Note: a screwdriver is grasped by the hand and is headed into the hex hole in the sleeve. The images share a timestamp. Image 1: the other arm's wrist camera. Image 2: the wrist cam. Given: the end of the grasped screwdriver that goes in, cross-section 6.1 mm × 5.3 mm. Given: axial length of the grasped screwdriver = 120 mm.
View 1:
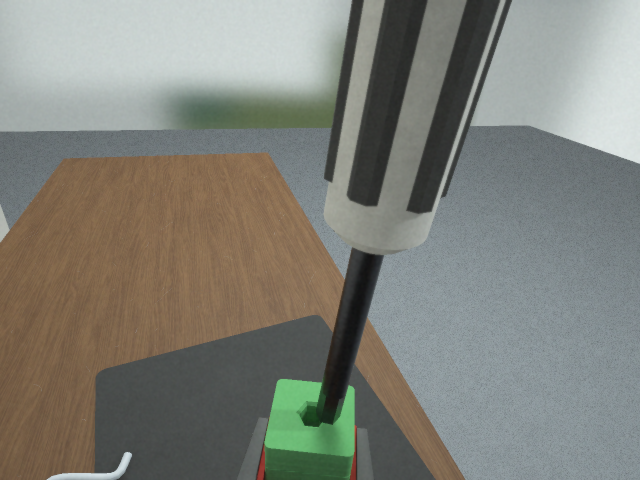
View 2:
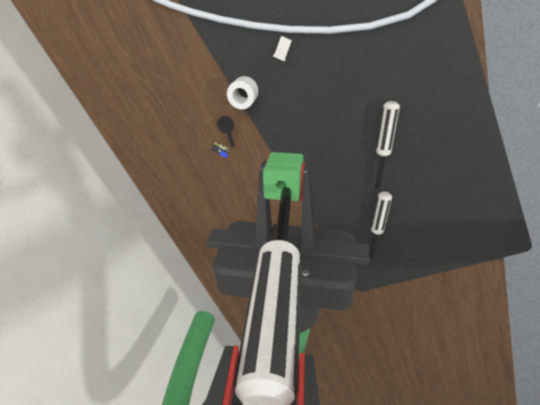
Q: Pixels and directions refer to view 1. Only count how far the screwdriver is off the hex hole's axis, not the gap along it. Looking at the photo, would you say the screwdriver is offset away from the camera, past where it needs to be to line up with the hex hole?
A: No

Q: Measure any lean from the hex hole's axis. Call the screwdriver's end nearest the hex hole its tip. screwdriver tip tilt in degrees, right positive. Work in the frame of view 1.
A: -5

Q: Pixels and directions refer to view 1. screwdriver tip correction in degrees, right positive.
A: 5

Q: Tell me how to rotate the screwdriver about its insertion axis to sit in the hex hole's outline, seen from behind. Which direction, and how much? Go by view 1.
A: Counterclockwise, 4 degrees

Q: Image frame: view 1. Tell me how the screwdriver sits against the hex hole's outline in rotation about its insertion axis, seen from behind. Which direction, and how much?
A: Clockwise, 4 degrees

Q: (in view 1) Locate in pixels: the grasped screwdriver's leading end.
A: (327, 414)

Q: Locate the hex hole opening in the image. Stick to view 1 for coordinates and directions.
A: (312, 414)

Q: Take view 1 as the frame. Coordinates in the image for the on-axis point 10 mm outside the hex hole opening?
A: (314, 387)

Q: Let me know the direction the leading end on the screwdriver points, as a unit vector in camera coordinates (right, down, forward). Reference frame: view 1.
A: [-0.14, 0.85, 0.51]

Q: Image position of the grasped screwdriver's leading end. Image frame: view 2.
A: (286, 190)

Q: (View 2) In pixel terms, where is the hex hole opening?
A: (280, 185)

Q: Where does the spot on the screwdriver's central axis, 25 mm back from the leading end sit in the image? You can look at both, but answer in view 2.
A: (283, 215)

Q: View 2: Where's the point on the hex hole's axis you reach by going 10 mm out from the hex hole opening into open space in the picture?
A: (278, 195)

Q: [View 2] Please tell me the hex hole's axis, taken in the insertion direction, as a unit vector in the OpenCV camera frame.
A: [0.19, -0.57, 0.80]

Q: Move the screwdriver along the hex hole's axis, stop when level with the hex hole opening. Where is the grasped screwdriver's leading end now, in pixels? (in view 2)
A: (287, 188)

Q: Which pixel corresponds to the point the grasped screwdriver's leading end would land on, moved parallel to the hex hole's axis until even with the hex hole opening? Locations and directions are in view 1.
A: (326, 420)
